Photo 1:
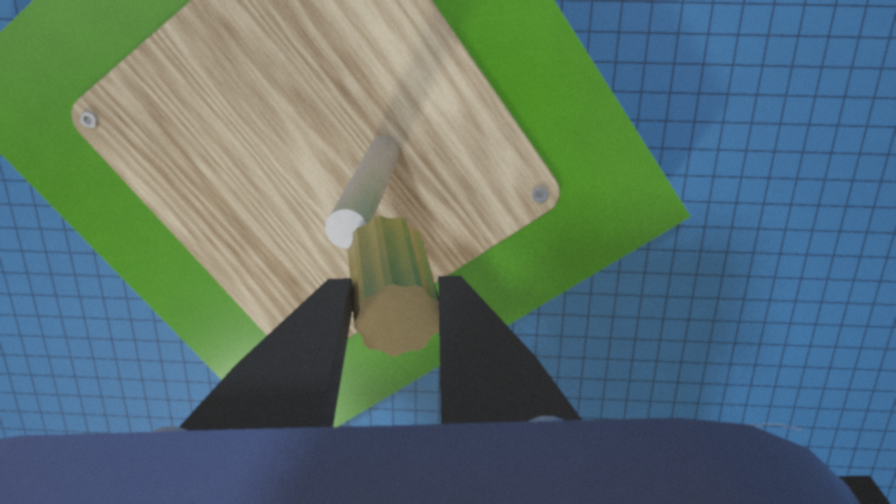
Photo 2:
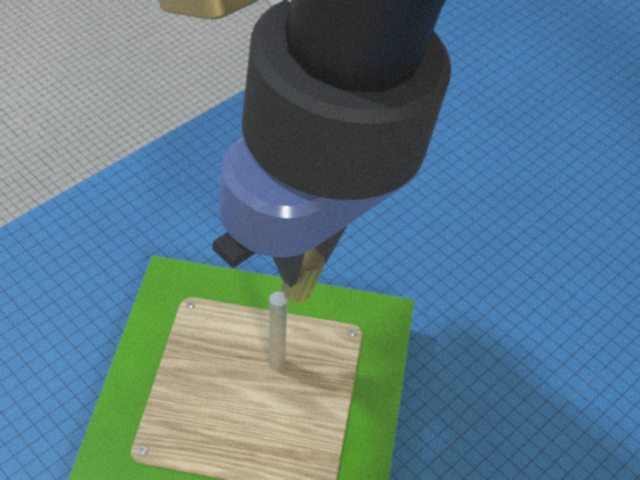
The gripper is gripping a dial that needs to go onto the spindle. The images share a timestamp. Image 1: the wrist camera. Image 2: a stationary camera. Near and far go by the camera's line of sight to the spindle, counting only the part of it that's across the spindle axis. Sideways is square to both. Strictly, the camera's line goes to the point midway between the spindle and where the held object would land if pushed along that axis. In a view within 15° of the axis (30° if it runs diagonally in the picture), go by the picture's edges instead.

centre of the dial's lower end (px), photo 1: (385, 247)
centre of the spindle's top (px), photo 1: (346, 229)
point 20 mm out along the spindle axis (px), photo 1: (323, 275)
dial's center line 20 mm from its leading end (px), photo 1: (396, 310)
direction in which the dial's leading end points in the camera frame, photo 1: [-0.17, -0.51, 0.84]
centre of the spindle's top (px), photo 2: (278, 298)
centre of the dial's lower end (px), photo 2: (295, 291)
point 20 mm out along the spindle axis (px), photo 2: (278, 271)
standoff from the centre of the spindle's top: 1.8 mm
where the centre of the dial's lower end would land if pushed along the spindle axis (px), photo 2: (295, 293)
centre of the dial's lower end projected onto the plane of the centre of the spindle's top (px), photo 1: (387, 244)
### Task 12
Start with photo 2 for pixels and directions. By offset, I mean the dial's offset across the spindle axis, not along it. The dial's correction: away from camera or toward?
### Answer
Toward the camera.
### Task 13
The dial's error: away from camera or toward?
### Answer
Away from the camera.
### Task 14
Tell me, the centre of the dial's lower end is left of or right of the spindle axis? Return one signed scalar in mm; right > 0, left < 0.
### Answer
7.5
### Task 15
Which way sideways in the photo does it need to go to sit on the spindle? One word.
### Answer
left
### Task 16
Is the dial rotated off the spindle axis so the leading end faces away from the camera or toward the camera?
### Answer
toward
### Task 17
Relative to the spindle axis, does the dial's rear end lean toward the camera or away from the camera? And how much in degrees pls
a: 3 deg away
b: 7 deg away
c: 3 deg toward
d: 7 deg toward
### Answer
a
